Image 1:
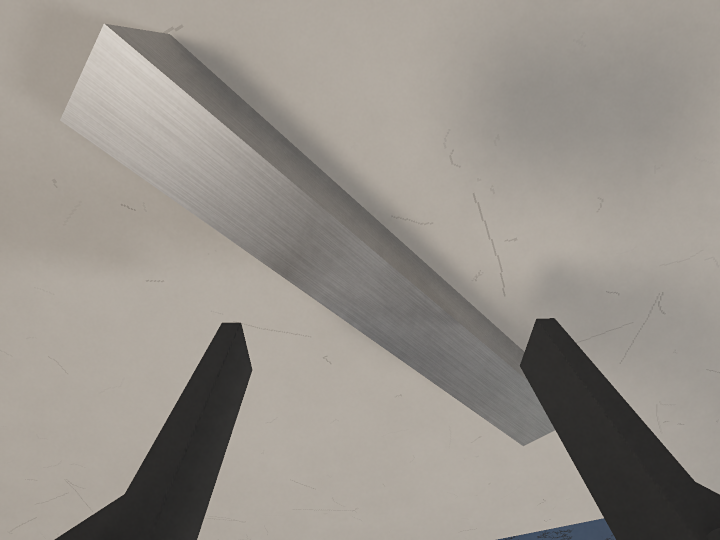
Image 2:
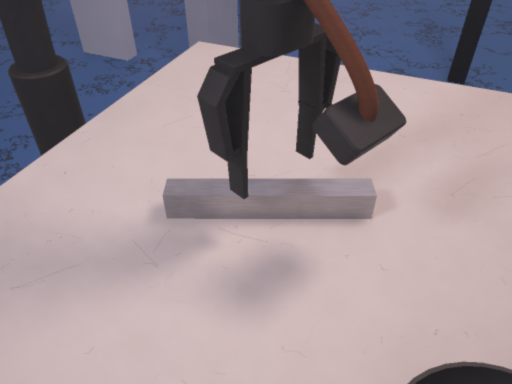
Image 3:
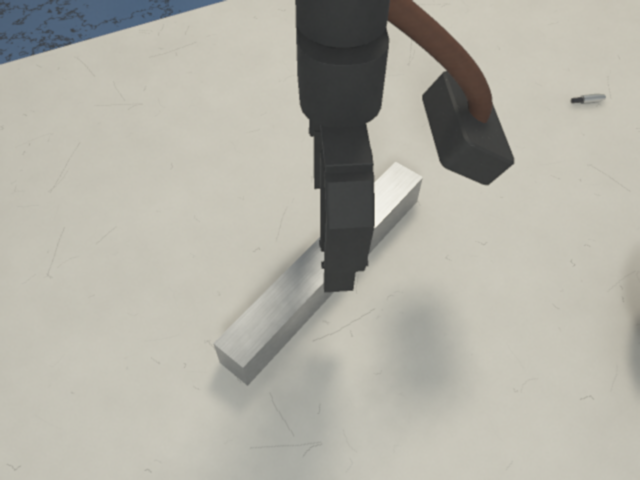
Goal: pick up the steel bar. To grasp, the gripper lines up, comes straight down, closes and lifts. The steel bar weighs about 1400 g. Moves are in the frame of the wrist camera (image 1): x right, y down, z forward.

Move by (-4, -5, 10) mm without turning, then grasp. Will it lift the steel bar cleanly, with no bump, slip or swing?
No.

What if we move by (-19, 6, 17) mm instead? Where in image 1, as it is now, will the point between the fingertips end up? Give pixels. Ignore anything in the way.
(330, 352)

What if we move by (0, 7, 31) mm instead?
(381, 346)

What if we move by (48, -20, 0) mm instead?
(547, 279)

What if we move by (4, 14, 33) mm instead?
(390, 362)
